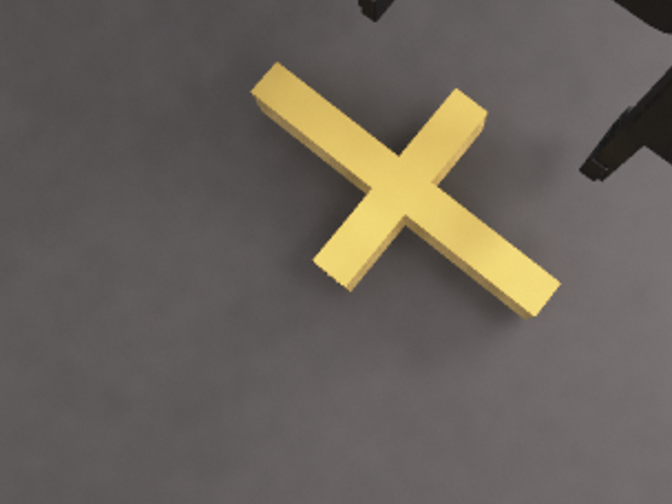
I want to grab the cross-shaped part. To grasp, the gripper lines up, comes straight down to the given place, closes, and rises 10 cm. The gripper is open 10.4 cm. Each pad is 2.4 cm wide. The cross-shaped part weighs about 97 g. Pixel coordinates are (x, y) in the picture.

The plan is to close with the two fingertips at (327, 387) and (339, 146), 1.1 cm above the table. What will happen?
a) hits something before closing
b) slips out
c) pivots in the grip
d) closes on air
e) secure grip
a
